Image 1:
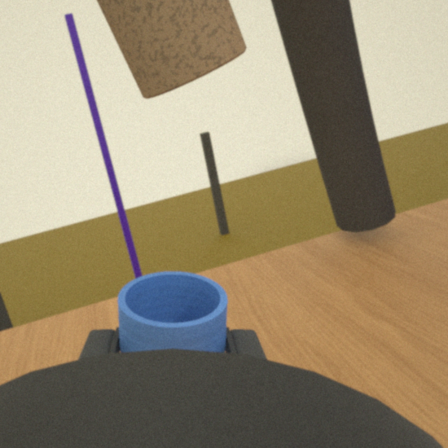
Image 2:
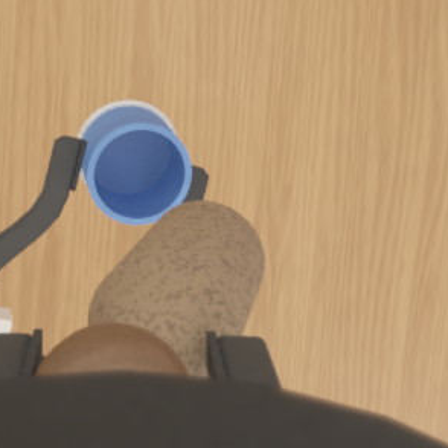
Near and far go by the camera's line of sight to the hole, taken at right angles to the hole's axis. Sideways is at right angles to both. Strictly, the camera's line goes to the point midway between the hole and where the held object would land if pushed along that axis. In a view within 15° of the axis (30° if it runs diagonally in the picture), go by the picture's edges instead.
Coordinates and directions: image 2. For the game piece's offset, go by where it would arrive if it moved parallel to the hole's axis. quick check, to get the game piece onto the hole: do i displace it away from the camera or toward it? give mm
toward the camera, 4 mm
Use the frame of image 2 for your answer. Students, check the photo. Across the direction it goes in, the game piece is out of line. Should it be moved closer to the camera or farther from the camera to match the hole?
Closer
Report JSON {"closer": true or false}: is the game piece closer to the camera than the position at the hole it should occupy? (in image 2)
{"closer": false}
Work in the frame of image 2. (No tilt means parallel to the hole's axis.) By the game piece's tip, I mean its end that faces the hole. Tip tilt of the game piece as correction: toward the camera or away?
As correction, the tip should be tilted 16° toward the camera.
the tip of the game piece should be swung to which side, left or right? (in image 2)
left
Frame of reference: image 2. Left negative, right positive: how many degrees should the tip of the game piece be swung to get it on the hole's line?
-20°
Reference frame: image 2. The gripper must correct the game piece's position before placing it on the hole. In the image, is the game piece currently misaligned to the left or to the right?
To the right
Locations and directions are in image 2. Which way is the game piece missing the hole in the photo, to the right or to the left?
It's missing it to the right.
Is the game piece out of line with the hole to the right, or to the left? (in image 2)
right
